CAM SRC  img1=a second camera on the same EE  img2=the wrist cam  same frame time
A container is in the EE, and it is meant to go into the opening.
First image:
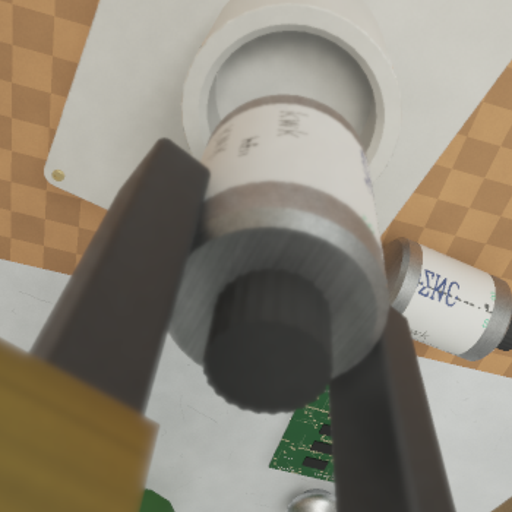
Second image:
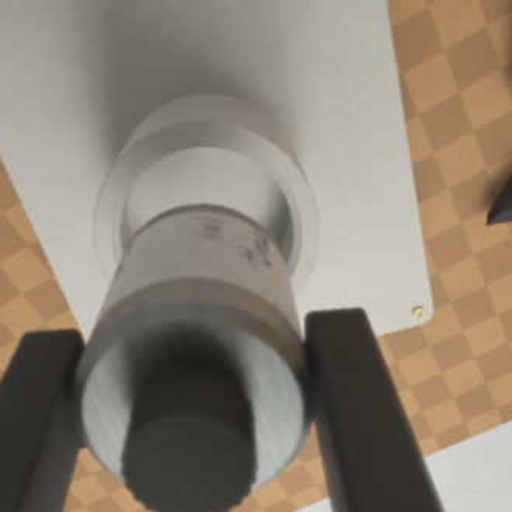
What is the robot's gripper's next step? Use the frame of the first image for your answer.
It's lined up and straight, so guide it straight in.
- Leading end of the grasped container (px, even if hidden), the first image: (285, 171)
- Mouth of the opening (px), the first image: (291, 121)
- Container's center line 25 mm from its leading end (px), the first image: (280, 230)
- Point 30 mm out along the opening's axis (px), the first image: (286, 172)
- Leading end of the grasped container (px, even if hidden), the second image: (203, 285)
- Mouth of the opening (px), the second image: (206, 240)
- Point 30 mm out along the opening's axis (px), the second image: (203, 286)
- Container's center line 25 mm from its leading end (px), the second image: (199, 338)
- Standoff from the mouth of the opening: 30 mm
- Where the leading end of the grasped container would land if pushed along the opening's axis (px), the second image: (206, 239)
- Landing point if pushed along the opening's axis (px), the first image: (290, 122)
